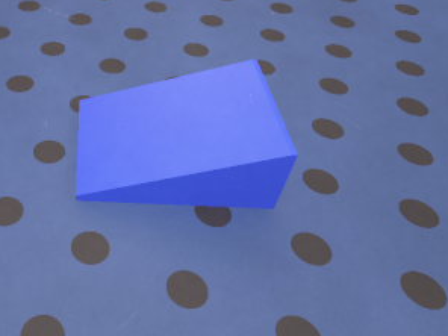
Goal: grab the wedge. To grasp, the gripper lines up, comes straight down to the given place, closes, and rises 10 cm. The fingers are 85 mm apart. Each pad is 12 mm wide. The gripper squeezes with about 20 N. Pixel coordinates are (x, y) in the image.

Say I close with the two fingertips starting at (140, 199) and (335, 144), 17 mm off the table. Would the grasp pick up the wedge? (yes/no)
no
